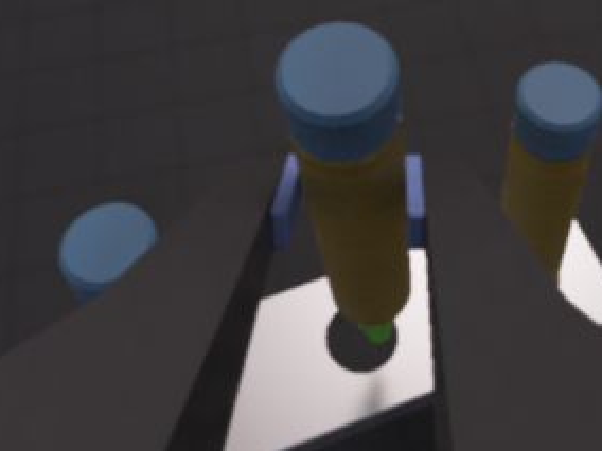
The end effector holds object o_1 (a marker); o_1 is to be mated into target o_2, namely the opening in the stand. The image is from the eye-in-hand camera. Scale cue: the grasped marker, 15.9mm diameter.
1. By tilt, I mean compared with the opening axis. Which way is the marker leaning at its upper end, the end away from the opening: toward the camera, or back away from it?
Toward the camera

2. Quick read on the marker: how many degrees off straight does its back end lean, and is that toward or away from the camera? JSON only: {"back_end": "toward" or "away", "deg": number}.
{"back_end": "toward", "deg": 5}

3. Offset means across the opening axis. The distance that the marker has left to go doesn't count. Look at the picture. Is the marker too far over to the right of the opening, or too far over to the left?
right

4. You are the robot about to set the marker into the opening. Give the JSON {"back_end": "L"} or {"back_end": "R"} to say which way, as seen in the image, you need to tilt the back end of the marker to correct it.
{"back_end": "R"}

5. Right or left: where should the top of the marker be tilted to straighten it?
right

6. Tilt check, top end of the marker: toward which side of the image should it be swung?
Right

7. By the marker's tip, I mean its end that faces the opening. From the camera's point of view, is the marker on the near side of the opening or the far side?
The near side.

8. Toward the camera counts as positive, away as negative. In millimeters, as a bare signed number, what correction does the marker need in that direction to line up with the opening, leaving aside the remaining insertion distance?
-5.0
